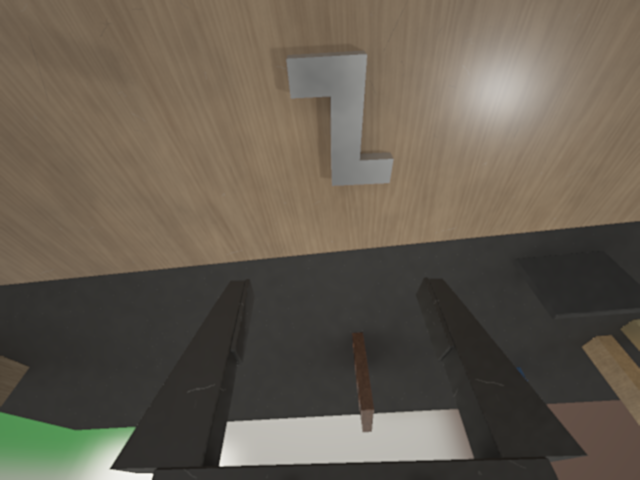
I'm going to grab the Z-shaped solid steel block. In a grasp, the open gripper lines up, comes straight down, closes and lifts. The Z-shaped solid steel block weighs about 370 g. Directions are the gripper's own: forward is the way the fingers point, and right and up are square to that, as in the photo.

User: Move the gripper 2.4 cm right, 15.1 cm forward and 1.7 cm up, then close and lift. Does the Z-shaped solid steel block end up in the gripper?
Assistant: Yes.
